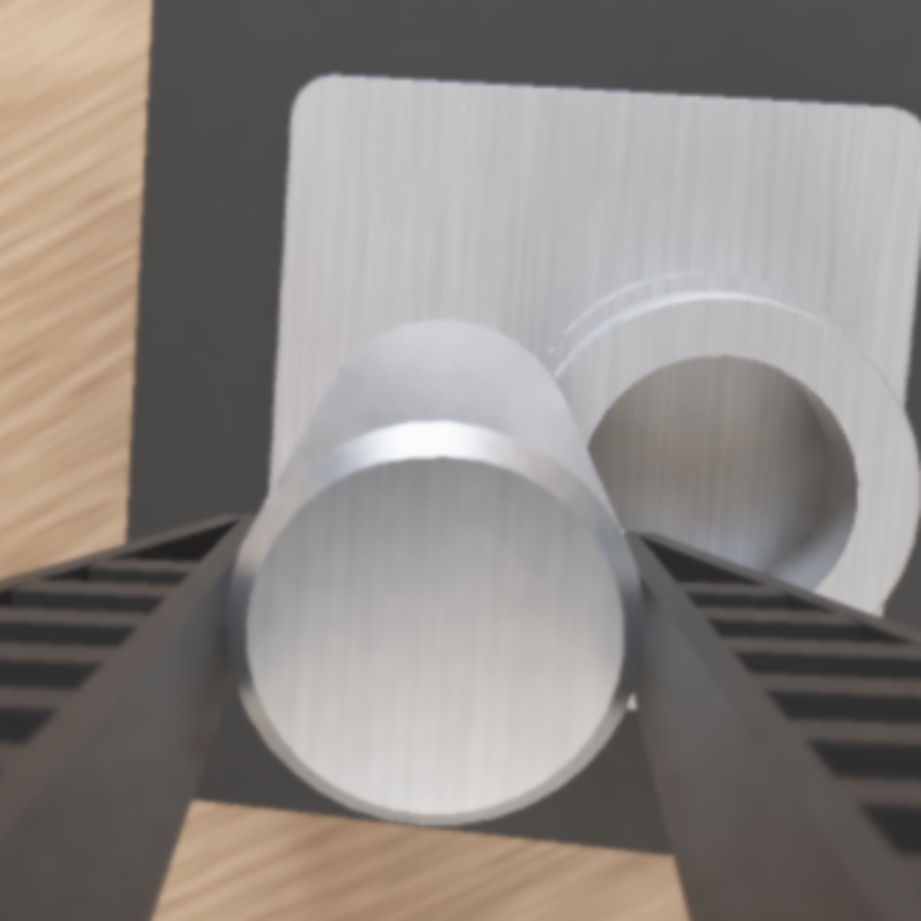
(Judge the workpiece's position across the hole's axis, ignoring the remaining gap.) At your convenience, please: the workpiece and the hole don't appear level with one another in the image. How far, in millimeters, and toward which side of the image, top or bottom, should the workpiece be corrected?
Toward the bottom, 4.9 mm
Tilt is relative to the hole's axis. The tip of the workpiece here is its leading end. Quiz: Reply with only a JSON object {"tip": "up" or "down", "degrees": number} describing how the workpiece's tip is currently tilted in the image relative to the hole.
{"tip": "up", "degrees": 5}
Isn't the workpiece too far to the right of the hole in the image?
No
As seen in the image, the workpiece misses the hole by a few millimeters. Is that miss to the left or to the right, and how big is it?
To the left, 29.2 mm
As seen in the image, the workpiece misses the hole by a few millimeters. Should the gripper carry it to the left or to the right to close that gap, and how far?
To the right, 29.2 mm
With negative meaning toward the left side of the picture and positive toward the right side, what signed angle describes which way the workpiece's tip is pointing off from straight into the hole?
-6°
